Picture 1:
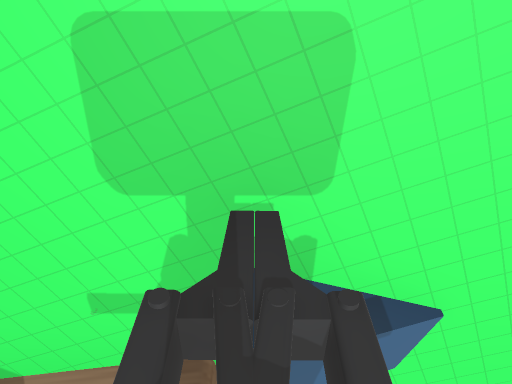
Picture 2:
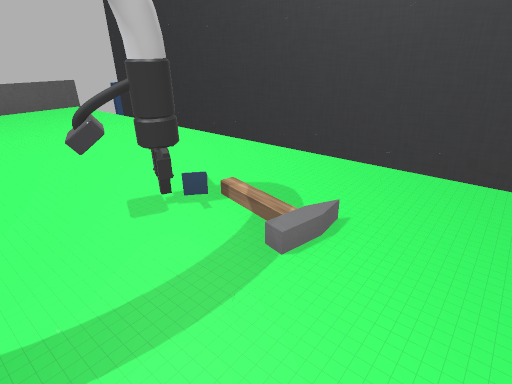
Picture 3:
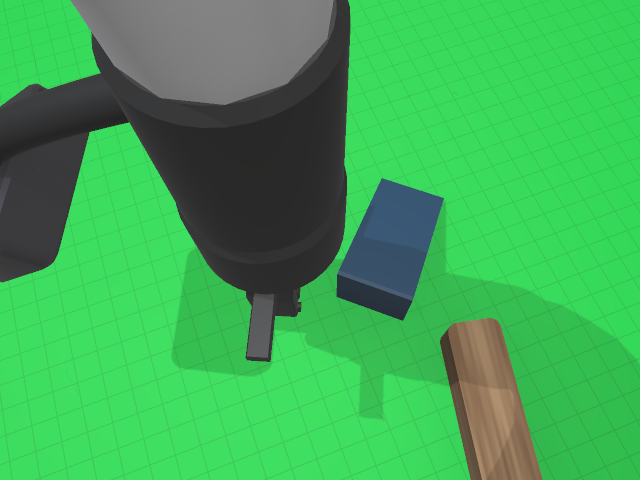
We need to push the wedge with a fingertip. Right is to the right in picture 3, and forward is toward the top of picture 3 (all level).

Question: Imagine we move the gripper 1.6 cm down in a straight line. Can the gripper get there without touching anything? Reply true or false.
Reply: false
